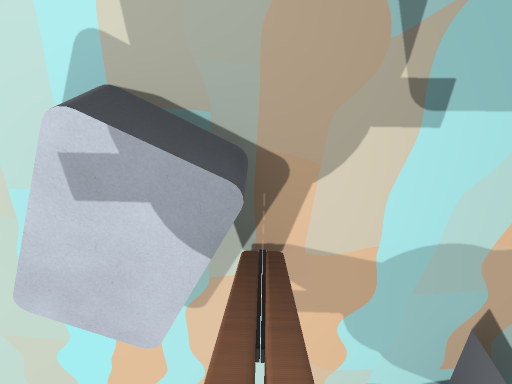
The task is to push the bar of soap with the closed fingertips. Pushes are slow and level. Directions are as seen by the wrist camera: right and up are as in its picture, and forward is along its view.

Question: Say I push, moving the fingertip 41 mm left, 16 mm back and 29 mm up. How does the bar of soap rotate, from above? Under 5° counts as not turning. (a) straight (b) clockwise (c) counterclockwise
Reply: c
